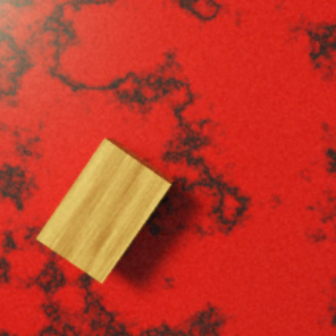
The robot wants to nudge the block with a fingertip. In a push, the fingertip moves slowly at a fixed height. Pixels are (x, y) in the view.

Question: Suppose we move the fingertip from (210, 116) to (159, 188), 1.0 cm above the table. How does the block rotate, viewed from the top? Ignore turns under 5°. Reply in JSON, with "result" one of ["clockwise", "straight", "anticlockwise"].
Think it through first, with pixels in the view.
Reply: In the view, it goes mostly down.
The center of mass is at (107, 208).
The push's line passes right of the center of mass.
Pushing down, right of the center of mass, turns it clockwise.
Answer: {"result": "clockwise"}
